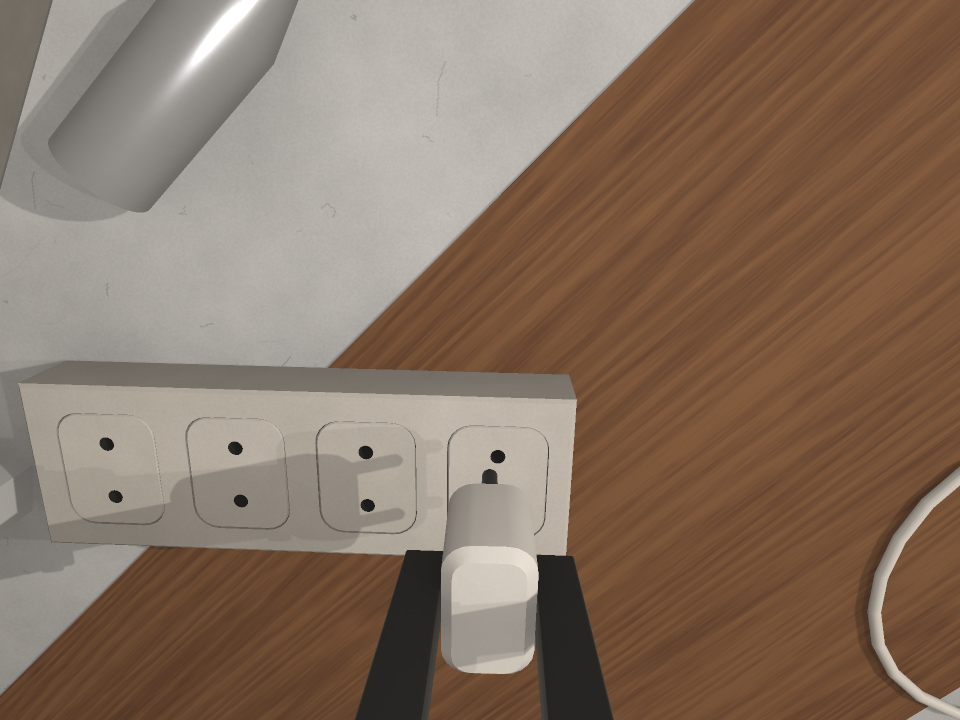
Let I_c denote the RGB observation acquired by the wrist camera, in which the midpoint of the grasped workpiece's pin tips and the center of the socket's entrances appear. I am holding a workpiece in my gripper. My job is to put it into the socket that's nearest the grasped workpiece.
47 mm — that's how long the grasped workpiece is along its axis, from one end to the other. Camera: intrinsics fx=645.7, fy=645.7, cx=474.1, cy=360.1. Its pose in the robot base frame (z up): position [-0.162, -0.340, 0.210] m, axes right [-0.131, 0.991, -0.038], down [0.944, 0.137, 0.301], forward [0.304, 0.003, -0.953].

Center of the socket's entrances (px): (496,483)
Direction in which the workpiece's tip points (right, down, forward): [0.02, -0.32, 0.95]
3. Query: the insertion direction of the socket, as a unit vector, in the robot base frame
[0.00, 0.00, -1.00]
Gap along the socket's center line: 22.0 mm
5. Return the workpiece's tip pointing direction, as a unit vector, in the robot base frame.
[-0.01, -0.02, -1.00]
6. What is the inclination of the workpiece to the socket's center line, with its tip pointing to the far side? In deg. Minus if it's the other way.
-1
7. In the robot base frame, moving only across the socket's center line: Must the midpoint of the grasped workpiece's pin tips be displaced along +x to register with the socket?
Yes
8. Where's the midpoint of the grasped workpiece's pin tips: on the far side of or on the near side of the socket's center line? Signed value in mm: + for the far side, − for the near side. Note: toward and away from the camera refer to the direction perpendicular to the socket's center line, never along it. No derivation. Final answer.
-5.1
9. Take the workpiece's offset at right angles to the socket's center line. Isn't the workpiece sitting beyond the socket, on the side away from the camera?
No
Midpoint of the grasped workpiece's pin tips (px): (488,504)
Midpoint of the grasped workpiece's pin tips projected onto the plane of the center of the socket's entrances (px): (490,469)
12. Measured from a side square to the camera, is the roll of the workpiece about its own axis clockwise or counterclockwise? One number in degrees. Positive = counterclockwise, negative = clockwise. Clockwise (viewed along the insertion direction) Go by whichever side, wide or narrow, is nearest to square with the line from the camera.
-1
